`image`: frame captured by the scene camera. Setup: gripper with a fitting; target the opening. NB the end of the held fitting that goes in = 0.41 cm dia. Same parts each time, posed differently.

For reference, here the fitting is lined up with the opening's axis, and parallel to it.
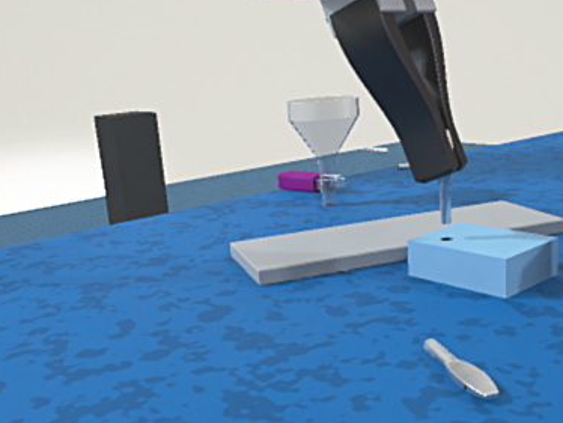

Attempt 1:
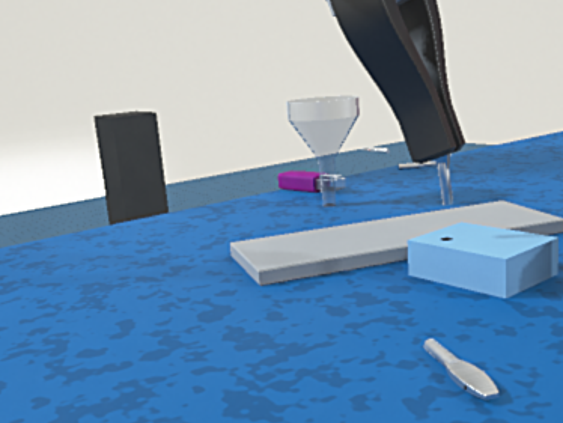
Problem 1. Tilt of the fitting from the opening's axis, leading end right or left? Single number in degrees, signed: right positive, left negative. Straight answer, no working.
6
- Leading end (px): [448, 204]
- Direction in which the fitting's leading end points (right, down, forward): [0.16, 0.97, 0.17]
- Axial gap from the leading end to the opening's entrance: 14.0 mm

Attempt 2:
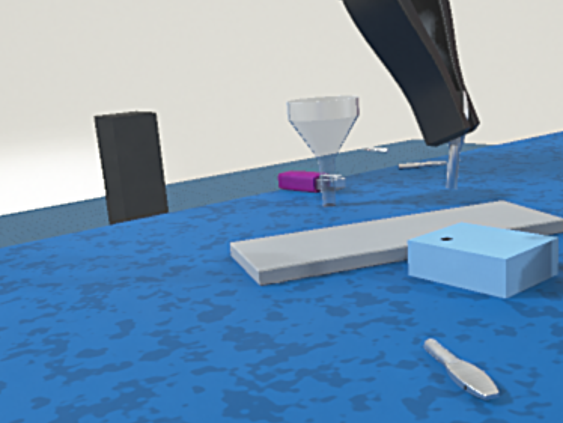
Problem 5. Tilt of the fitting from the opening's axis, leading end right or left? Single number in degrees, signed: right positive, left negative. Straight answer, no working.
-6
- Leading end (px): [451, 188]
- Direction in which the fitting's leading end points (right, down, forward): [-0.05, 0.97, 0.22]
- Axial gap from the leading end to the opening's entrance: 21.0 mm

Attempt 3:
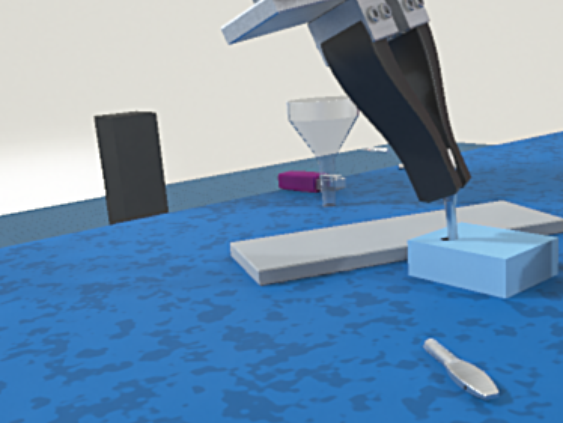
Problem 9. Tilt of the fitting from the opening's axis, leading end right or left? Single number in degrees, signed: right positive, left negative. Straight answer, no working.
4
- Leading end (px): [453, 238]
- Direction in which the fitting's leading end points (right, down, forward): [0.15, 0.92, 0.35]
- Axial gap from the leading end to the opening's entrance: 0.4 mm

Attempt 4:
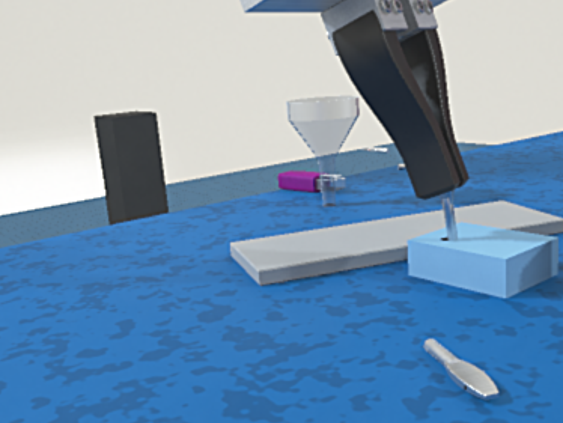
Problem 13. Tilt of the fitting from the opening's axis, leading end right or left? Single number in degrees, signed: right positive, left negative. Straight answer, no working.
7
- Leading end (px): [452, 238]
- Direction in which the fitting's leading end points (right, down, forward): [0.17, 0.97, 0.16]
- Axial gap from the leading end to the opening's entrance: 0.4 mm

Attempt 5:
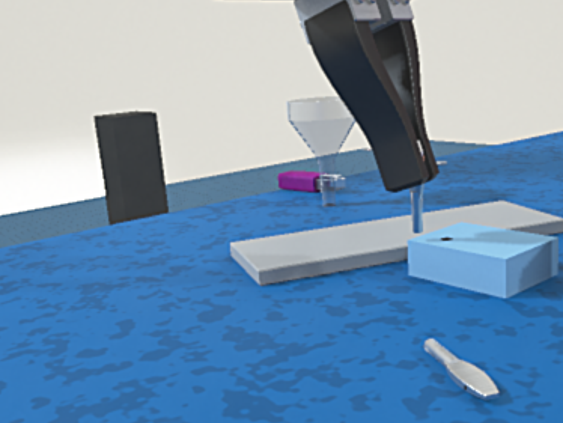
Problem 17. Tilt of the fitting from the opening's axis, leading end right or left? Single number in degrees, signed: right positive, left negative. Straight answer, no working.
0
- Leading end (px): [417, 231]
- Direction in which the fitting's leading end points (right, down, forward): [0.08, 0.95, 0.31]
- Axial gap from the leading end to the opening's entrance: 3.7 mm

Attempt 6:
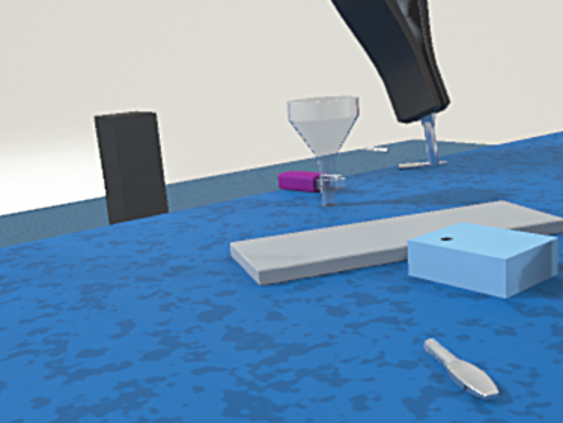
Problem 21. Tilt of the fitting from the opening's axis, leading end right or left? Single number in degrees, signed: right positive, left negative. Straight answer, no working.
6
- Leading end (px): [434, 164]
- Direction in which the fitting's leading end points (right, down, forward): [0.17, 0.97, 0.17]
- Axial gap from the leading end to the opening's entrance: 29.5 mm

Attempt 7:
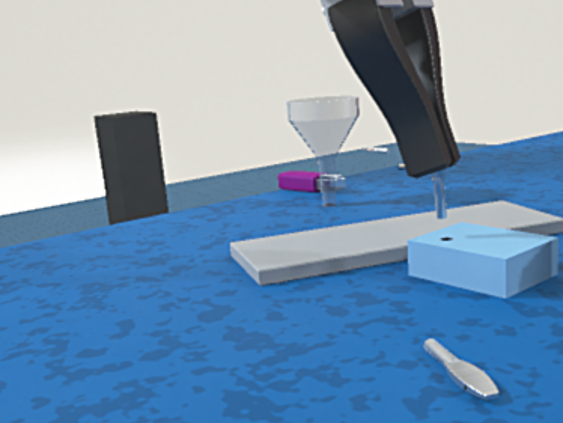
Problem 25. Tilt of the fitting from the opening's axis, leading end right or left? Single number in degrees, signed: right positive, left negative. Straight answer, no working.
3
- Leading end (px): [441, 217]
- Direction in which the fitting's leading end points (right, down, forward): [0.13, 0.97, 0.22]
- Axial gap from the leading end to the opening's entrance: 8.2 mm
